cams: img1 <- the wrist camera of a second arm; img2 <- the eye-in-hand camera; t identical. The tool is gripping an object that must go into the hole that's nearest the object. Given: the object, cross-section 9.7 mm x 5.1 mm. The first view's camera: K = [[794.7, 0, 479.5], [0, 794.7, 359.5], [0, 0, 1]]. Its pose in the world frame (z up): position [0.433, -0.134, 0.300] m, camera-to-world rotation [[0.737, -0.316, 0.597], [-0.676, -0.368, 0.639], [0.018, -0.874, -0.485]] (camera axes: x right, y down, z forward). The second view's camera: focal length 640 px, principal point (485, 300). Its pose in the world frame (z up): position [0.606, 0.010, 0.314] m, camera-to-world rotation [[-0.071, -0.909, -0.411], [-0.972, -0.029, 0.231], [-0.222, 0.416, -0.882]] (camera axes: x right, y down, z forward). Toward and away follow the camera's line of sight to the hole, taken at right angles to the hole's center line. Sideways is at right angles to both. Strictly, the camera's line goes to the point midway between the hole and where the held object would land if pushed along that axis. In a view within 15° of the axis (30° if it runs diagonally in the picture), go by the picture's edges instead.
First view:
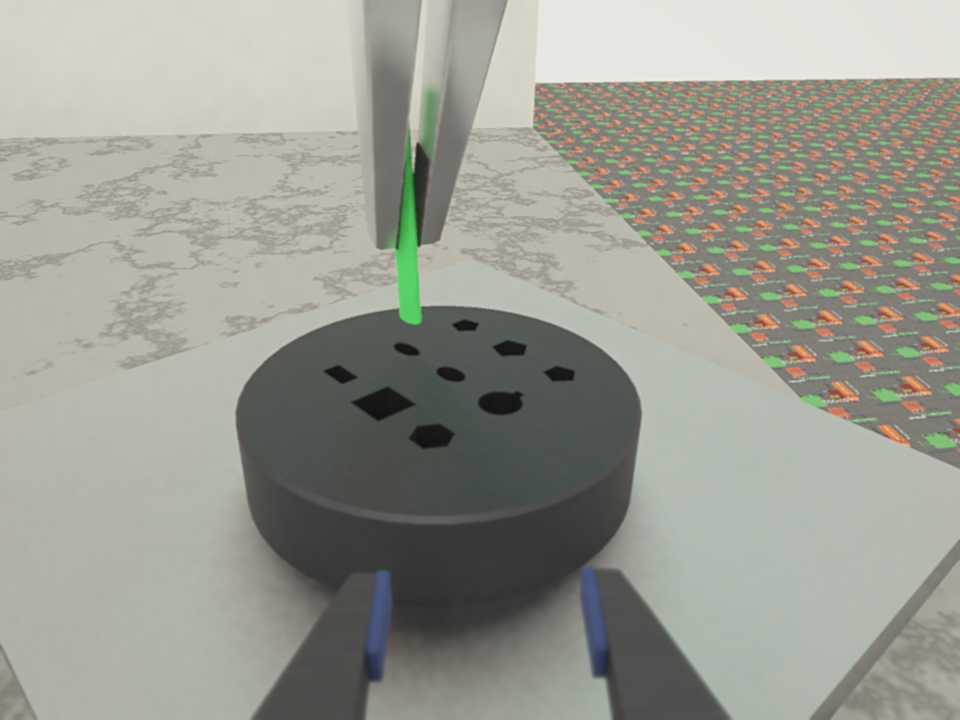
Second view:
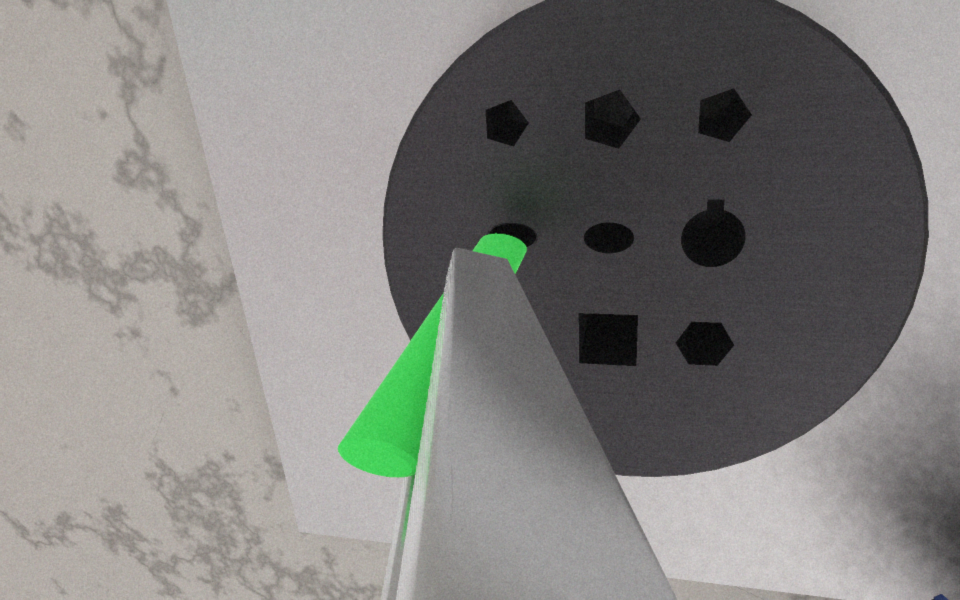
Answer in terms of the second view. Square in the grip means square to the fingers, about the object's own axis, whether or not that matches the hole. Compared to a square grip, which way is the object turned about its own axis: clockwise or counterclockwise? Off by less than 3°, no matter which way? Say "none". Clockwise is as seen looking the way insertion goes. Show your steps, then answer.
Across its leading end, its midline runs from (483, 241) to (524, 248)
Square in the fingers, that would run from (483, 238) to (523, 251)
So it's rolled about 10° counterclockwise
Final answer: counterclockwise
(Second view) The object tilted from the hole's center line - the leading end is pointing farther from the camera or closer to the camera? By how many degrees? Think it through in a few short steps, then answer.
If it were straight, the object would be seen about 23° from end-on
It's seen about 25° from end-on
Its tail end leans 25 - 23 = 2° farther from the camera, so its leading end points closer to the camera
Final answer: closer, 2°
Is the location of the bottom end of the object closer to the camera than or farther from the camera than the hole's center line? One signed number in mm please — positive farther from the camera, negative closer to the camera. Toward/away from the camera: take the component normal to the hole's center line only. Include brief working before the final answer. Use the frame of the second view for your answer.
The second view: leading end at (503, 245), hole at (511, 237)
The first view: leading end at (410, 319), hole at (406, 348)
Let g be the gap along the axis, d the offset away from the second view's camera, and s the offset to the right in the second view
s ≈ -0.7 mm
In the second view it looks 2.1 mm out along the axis: 0.38 g + 0.93 d + 0.01 s = 2.1
In the first view it looks 8.7 mm out along the axis: 0.88 g - 0.05 d - 0.47 s = 8.7
Solving: g = 9.4 mm, d = -1.6 mm
Final answer: -1.6
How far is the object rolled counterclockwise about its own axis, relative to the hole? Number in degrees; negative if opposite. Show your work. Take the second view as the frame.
Across its leading end, its midline runs from (483, 241) to (524, 248)
Matched to the hole, that would run from (483, 244) to (524, 245)
So it's rolled about 9° clockwise
Final answer: -9
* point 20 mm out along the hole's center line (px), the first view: (404, 288)
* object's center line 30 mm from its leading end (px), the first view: (404, 223)
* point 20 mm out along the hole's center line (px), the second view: (491, 272)
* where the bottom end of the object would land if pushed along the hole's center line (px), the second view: (512, 230)
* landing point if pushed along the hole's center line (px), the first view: (411, 347)
